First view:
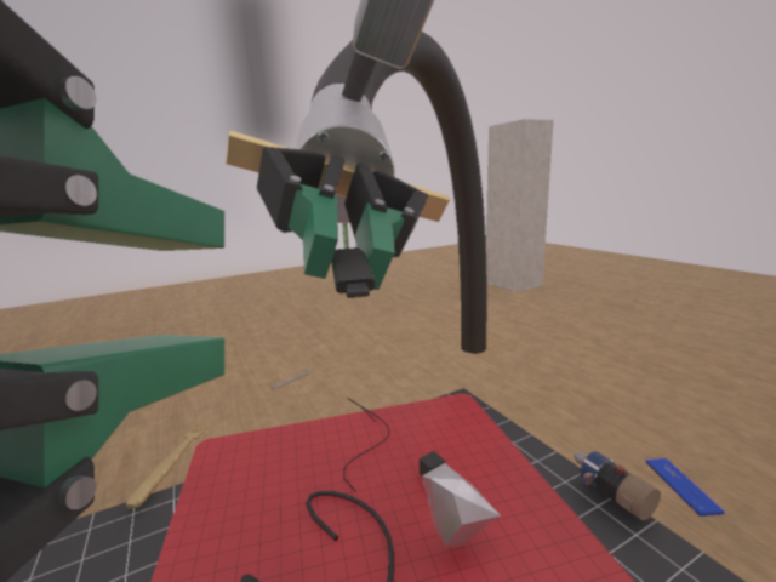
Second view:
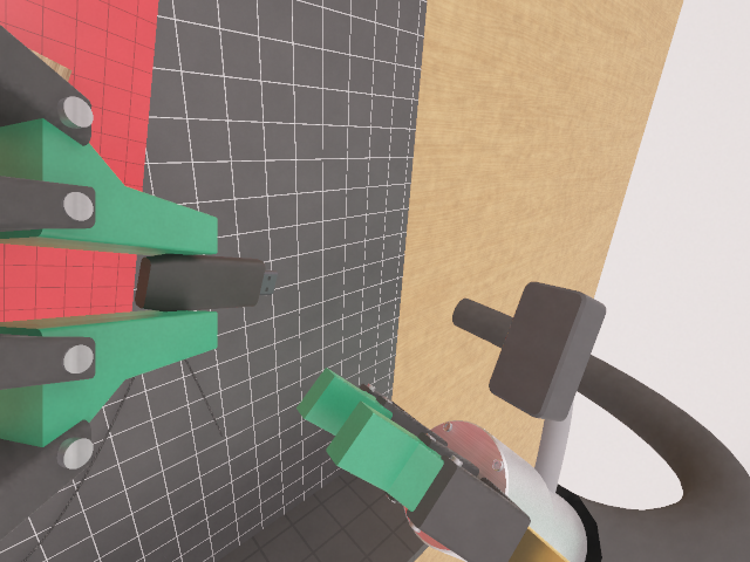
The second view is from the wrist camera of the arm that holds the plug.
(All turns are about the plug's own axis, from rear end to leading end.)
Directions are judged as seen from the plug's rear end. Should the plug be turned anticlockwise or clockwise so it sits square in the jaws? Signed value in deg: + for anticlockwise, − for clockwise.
19
